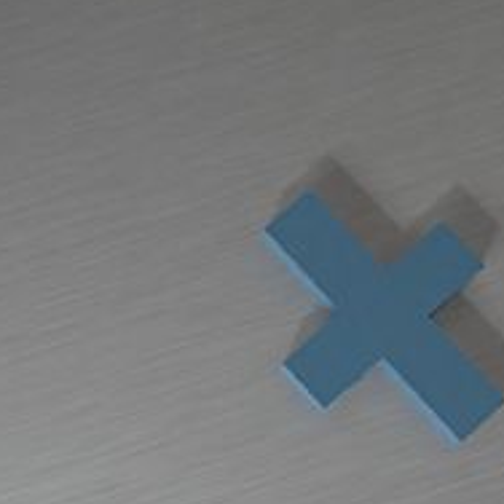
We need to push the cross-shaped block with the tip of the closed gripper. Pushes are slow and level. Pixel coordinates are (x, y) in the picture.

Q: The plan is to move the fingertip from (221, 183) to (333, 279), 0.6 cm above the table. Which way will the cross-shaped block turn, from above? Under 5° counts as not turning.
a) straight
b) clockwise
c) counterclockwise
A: a
